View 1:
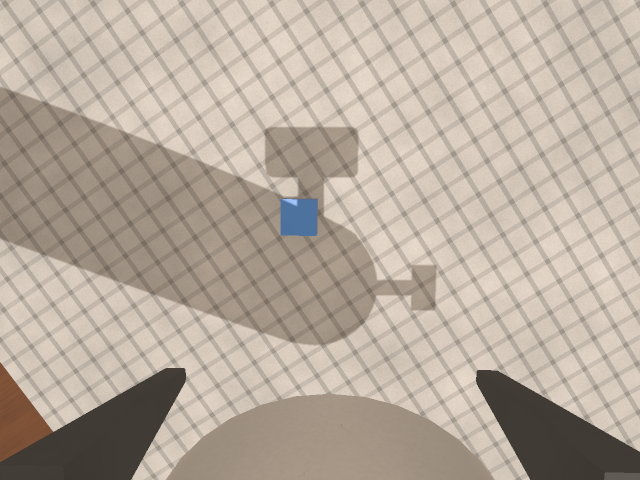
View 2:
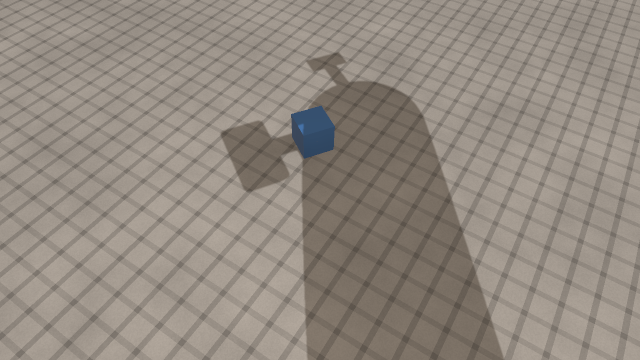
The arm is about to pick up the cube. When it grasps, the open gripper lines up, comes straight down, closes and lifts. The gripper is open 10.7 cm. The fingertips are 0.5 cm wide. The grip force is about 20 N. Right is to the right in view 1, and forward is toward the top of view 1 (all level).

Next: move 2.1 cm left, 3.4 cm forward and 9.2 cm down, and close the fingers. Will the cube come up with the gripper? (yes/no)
no

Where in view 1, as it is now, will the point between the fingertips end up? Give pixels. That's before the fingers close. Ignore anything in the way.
(294, 247)

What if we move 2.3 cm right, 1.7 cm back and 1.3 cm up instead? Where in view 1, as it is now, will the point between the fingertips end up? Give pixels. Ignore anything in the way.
(398, 440)

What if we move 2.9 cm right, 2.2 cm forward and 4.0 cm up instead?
(440, 363)

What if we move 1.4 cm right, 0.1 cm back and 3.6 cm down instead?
(361, 343)
